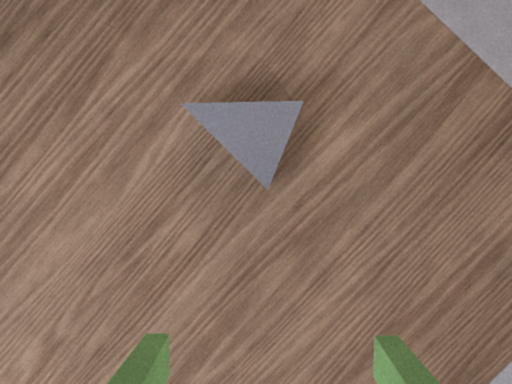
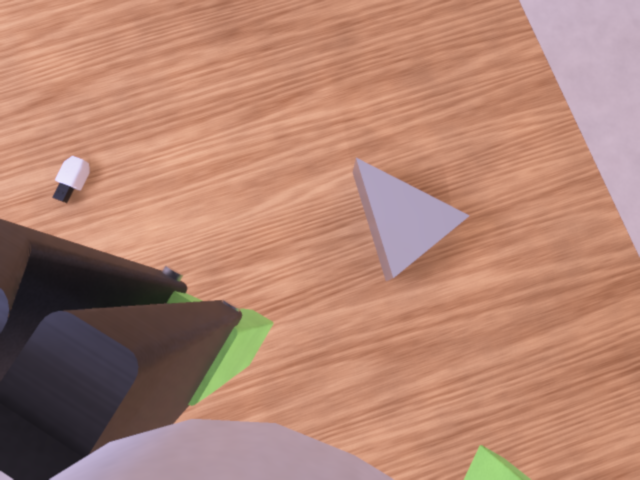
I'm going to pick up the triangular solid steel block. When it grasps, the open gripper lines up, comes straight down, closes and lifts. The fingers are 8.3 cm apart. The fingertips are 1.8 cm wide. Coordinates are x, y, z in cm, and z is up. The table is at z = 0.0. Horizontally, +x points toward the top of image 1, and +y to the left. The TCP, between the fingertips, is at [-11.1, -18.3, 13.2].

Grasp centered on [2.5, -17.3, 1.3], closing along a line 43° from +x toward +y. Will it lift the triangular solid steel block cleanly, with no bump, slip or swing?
No
